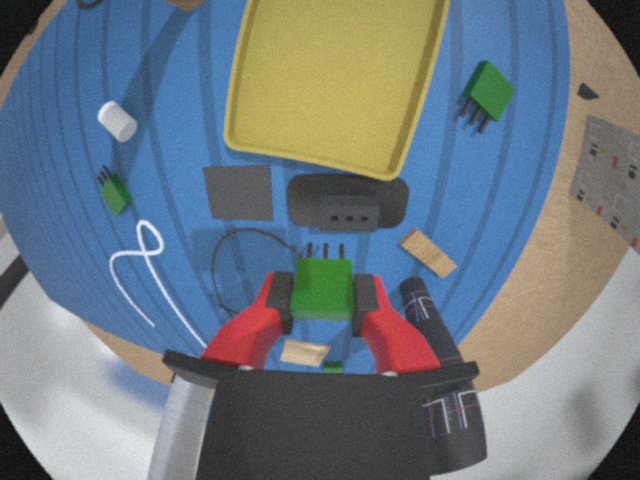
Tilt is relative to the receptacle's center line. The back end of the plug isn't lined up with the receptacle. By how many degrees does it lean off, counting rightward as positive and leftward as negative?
-2.3°
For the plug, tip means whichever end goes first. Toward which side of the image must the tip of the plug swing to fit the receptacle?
Left
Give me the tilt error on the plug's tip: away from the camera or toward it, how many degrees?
Toward the camera, 10.5°
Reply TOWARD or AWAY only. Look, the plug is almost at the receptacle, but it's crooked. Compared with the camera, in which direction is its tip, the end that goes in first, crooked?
TOWARD
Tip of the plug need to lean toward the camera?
No
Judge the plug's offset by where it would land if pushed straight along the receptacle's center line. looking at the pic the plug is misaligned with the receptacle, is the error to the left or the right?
to the left
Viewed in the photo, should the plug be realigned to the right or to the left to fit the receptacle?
Right
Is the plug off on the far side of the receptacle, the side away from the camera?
Yes
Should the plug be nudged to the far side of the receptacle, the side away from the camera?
No
